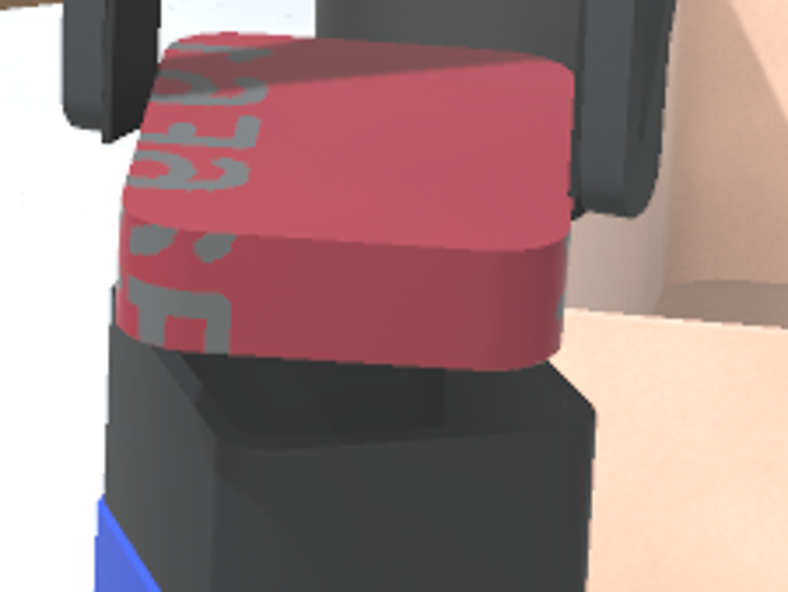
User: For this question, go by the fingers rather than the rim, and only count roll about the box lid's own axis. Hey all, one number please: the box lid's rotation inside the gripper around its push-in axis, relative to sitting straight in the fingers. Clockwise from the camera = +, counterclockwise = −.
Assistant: -21°
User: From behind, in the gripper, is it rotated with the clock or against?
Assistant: against
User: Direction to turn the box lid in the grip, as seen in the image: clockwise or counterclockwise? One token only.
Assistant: clockwise
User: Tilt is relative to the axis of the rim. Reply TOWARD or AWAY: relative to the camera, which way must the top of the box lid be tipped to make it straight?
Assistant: AWAY
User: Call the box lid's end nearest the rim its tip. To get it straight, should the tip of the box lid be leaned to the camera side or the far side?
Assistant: Lean it 4° to the camera side.
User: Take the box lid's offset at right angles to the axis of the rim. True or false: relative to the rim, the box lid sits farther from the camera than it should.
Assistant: False
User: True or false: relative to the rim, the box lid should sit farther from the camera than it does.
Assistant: True
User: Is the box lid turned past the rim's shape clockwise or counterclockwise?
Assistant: clockwise
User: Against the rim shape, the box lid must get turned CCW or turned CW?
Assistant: CCW
